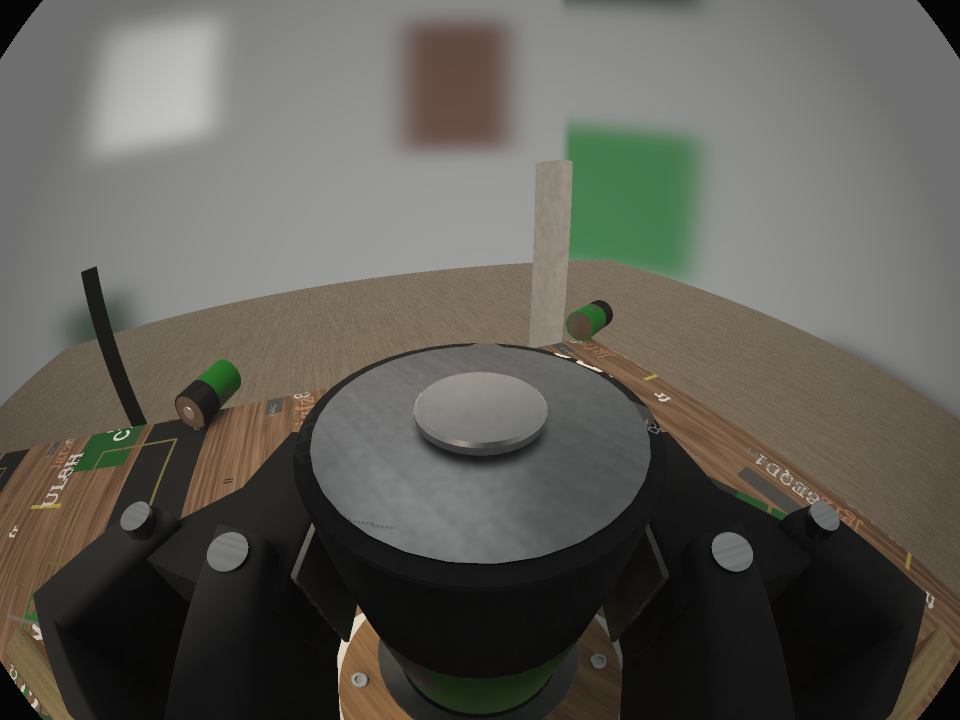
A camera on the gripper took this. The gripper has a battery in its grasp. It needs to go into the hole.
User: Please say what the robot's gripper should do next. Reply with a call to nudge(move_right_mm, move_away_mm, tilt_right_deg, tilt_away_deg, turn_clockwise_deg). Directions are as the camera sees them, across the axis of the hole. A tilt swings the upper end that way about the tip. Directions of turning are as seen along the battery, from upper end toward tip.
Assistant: nudge(-0.1, -0.2, 0, 0, 0)

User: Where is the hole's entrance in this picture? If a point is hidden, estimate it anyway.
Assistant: (478, 647)

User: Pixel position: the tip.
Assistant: (479, 643)

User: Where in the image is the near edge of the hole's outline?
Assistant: (479, 718)

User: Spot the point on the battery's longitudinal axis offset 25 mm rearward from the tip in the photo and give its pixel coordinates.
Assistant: (479, 598)

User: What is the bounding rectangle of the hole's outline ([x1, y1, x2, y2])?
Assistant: [400, 584, 557, 718]

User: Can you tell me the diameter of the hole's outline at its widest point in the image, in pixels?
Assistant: 158 px

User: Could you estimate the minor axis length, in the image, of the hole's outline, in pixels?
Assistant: 134 px

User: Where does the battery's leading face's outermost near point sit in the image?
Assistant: (479, 714)

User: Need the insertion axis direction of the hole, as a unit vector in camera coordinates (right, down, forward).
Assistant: [0.00, 0.90, 0.44]

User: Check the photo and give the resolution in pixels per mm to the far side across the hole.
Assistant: 4.0

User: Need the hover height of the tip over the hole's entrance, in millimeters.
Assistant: 2 mm

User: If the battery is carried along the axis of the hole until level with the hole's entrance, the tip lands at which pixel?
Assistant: (479, 646)
